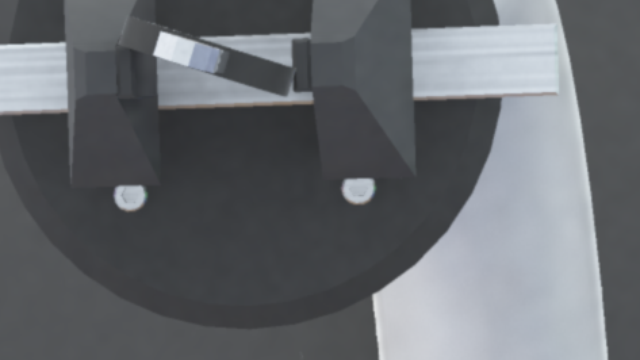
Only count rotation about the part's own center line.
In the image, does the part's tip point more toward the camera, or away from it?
toward
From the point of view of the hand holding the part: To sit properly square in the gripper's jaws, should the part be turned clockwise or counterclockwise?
clockwise
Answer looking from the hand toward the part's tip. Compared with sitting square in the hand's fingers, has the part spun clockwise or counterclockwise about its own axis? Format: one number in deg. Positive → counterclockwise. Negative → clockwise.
20
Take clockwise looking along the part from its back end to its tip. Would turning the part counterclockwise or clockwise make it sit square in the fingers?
clockwise
